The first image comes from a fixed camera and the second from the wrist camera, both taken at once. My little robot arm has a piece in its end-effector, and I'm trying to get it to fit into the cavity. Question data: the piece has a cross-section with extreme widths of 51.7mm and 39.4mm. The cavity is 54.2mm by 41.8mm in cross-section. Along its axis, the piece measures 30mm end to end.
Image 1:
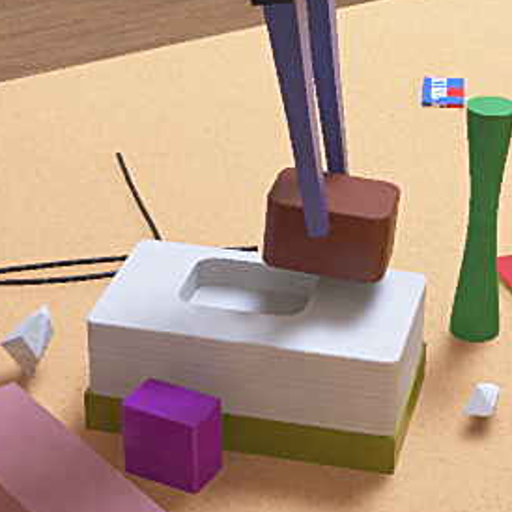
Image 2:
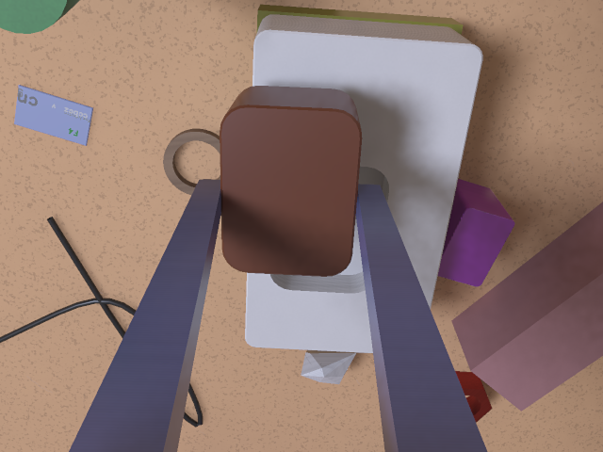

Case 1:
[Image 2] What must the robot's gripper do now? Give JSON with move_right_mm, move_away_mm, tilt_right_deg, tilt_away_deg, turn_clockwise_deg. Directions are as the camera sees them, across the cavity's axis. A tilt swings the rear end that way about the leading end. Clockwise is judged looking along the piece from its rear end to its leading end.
{"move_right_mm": 10.8, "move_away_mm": 31.9, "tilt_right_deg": 2, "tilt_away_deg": 4, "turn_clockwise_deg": 2}
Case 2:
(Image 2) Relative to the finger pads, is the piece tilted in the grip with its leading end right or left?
right
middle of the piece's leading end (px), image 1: (327, 255)
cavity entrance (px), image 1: (249, 285)
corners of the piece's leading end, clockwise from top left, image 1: (278, 227), (393, 246), (379, 285), (259, 265)
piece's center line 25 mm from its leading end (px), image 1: (333, 202)
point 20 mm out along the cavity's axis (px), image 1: (249, 243)
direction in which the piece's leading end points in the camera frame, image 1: [-0.09, 0.88, 0.46]
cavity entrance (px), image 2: (327, 231)
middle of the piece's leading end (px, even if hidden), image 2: (293, 164)
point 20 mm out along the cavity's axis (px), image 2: (329, 259)
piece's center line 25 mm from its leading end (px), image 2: (289, 191)
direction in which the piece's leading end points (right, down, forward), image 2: [0.03, -0.40, 0.91]
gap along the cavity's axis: 11 mm
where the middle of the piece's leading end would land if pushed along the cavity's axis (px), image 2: (293, 153)
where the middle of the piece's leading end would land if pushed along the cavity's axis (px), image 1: (327, 278)
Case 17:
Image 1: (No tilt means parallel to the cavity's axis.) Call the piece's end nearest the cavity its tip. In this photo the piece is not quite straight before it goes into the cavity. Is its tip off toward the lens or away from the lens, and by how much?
Toward the lens, 2°
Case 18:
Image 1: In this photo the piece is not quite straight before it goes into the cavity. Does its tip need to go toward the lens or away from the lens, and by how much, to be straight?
Away from the lens, 2°
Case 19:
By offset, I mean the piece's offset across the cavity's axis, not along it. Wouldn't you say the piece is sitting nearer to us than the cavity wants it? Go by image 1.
No
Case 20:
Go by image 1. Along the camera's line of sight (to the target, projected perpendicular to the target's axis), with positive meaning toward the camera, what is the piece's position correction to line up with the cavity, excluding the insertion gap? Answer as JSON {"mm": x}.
{"mm": 7}
